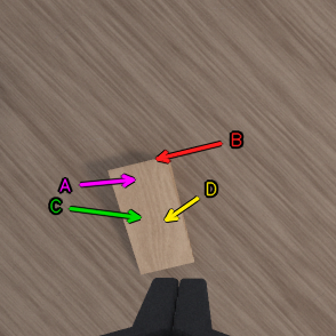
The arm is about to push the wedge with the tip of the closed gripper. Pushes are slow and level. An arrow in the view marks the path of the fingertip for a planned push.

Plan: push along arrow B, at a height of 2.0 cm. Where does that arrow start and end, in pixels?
From (220, 143) to (158, 158)

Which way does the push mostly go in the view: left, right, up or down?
left

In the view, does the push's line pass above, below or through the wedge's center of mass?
Above it

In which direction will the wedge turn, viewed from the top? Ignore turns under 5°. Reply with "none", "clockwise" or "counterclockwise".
counterclockwise
